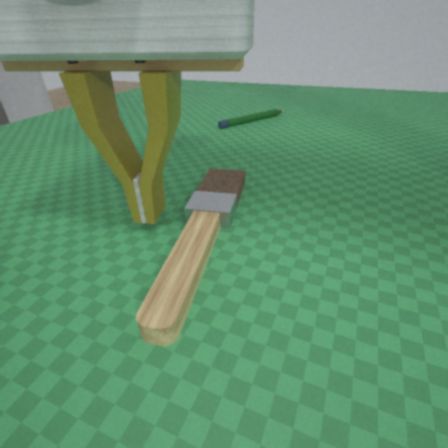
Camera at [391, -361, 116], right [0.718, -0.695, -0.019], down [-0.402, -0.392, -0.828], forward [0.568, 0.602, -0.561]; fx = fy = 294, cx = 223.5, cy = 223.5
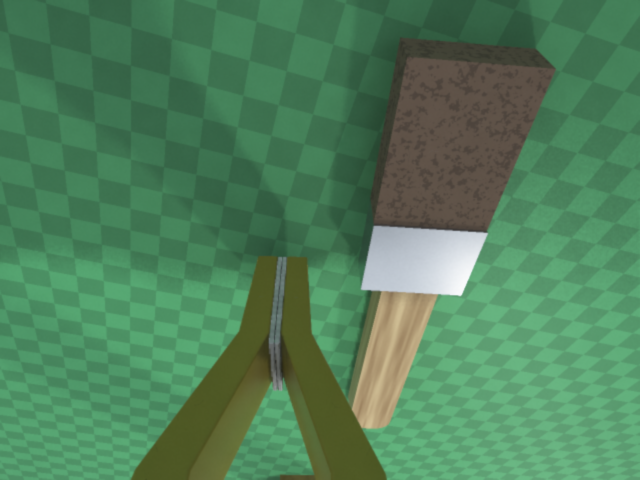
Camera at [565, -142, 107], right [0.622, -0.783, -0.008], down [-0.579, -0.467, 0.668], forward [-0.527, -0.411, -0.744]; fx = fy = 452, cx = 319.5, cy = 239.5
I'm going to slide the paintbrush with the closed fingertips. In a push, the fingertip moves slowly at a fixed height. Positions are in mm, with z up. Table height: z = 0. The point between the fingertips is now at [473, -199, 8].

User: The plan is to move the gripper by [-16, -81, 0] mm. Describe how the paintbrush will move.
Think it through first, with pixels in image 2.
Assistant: The push goes from [283, 282] to [422, 386].
In image 2, it goes mostly right.
The center of mass is at [407, 280]. Projected to the push's height, it's at [408, 284].
The push's line passes below the center of mass.
Pushing right, below the center of mass, turns it counterclockwise.
Answer: It slides, and turns counterclockwise by about 20° (seen from above).

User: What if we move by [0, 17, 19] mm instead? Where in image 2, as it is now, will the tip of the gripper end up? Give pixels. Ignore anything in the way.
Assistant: [229, 307]

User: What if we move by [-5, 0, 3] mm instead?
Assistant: [274, 297]
